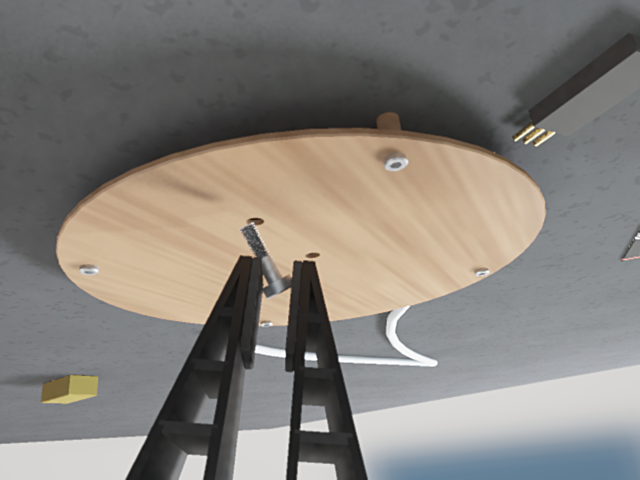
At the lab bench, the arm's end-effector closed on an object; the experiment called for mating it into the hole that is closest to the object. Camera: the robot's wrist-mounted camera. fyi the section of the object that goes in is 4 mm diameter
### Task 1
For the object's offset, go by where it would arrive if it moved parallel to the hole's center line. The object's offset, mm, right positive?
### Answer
-2.2 mm

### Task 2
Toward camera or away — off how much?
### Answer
7.6 mm toward the camera.

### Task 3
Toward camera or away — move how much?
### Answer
7.6 mm away from the camera.

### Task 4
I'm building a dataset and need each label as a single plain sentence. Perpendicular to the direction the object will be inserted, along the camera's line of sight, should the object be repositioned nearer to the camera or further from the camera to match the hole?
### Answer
It should be repositioned further from the camera.

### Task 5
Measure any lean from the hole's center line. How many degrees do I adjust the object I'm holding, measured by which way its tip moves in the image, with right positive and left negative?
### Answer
25°

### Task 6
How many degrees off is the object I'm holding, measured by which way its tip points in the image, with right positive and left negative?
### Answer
-25°

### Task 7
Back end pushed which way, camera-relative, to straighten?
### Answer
Toward the camera.

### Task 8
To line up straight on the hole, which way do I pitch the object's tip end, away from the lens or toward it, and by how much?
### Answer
Away from the lens, 19°

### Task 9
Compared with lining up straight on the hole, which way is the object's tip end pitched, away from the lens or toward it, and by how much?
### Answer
Toward the lens, 19°
